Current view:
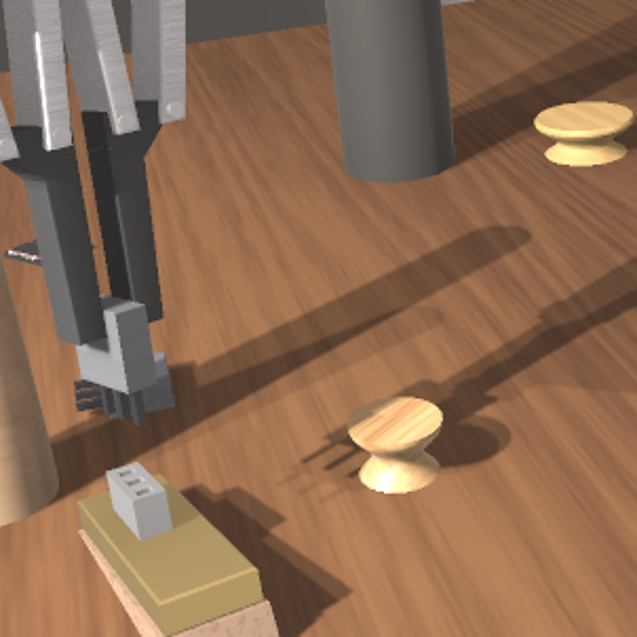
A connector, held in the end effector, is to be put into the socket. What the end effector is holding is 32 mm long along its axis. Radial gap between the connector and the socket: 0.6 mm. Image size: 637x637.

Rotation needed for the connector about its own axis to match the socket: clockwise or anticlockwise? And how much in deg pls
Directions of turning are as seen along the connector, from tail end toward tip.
14° clockwise
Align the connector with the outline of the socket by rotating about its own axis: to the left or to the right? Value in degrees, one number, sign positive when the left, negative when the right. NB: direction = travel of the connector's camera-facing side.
14
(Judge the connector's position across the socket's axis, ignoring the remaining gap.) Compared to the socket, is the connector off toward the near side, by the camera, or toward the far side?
Toward the near side, 3.6 mm.
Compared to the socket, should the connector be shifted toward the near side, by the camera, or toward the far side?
Toward the far side, 3.6 mm.
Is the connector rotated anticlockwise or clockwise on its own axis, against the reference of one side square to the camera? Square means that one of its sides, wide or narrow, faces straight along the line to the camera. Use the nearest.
anticlockwise
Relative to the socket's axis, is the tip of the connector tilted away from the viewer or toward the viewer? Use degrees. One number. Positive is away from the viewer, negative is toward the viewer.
-1
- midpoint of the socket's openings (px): (134, 480)
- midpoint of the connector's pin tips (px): (125, 418)
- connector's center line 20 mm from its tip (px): (113, 346)
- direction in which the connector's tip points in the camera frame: [0.14, 0.98, 0.15]
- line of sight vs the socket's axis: 68°
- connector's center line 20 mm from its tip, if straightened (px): (111, 347)
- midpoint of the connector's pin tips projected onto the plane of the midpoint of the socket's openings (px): (138, 485)
